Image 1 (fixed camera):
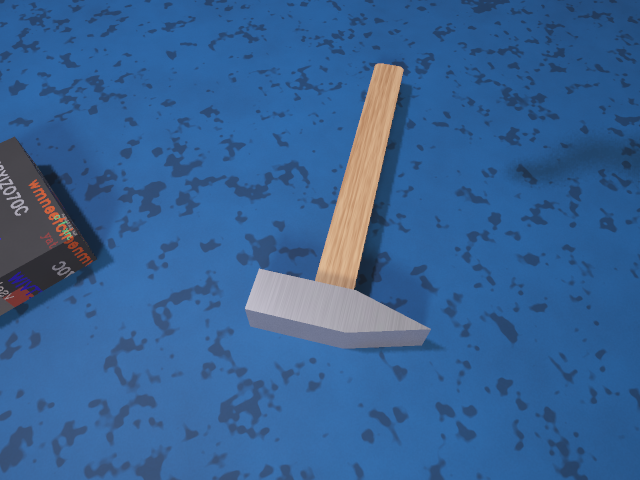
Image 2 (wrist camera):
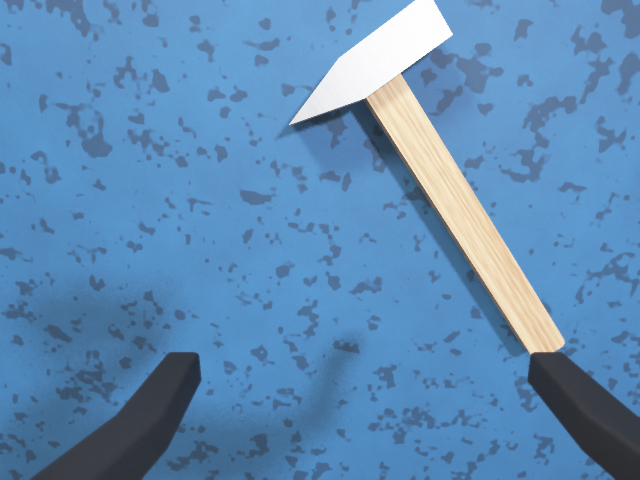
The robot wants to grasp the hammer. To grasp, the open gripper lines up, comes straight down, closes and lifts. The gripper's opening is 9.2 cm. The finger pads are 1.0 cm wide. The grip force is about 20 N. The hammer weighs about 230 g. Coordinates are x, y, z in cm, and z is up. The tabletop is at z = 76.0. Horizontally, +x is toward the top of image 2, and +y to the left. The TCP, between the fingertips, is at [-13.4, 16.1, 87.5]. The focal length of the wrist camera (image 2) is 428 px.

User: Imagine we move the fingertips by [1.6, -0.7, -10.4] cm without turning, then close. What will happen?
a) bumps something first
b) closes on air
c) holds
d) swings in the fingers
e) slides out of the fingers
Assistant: a

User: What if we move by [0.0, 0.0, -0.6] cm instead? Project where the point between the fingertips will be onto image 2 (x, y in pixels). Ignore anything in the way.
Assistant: [361, 357]

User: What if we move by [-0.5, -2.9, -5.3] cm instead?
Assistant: [425, 307]

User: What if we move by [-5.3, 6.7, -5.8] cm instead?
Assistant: [198, 400]

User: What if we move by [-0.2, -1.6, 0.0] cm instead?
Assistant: [421, 373]

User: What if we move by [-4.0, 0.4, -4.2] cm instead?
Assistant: [341, 401]

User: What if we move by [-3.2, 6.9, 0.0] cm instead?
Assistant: [130, 459]

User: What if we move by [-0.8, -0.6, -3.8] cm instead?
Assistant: [369, 329]

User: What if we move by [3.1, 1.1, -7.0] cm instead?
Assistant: [325, 211]
